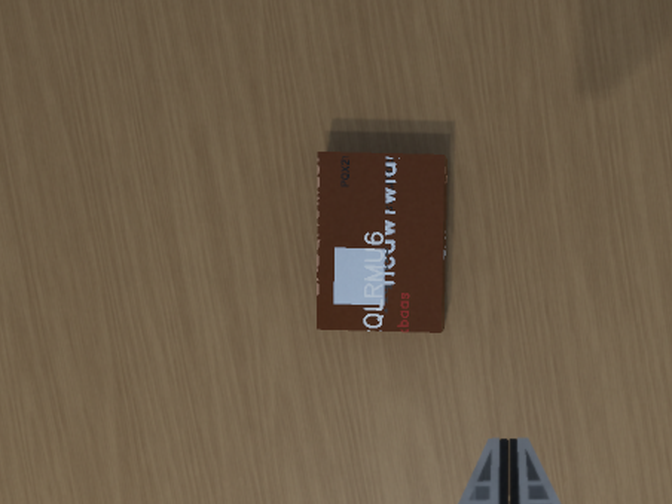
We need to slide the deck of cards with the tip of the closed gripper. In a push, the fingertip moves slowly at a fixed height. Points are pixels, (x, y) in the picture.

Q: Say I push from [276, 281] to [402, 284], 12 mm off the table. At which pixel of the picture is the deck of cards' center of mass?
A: [382, 243]

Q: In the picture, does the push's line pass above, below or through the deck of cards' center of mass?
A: Below it

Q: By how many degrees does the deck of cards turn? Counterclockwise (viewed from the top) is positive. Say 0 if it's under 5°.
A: 38
